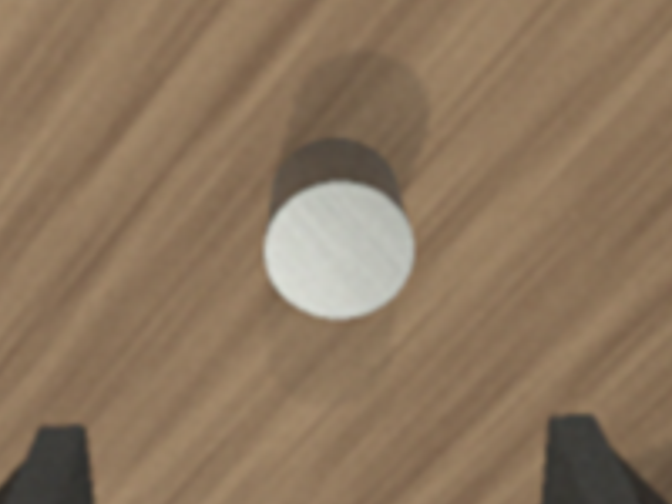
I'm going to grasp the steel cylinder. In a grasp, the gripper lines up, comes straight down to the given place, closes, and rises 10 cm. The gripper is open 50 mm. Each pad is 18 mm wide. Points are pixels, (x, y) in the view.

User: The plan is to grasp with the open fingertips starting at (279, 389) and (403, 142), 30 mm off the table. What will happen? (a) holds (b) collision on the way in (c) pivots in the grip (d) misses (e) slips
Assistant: d
